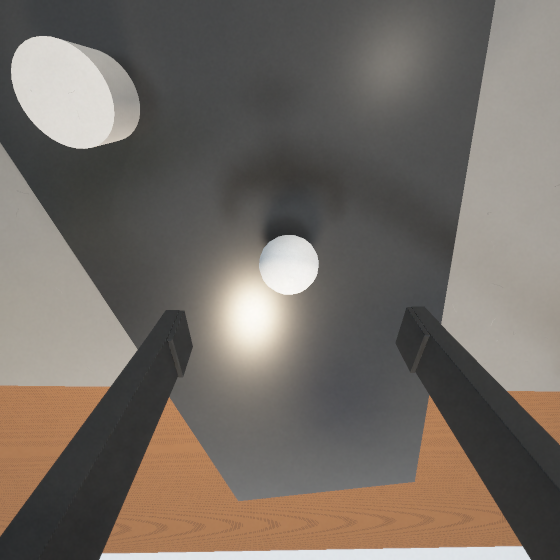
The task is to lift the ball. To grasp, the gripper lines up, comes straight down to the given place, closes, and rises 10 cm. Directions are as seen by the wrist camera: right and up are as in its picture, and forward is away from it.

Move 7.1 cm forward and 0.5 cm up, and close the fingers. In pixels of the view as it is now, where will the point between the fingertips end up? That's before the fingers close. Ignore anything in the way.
(290, 303)

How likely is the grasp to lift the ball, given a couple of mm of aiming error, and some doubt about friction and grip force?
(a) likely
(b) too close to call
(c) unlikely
c

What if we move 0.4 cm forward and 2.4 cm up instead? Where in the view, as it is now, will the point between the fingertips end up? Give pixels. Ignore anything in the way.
(295, 277)

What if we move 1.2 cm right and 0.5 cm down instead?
(321, 338)

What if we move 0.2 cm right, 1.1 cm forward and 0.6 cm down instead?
(298, 336)

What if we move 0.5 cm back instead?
(296, 329)

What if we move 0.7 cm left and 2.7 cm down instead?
(280, 385)

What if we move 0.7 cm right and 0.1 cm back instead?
(310, 328)

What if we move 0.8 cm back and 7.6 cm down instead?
(296, 501)

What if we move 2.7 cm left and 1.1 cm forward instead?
(241, 323)
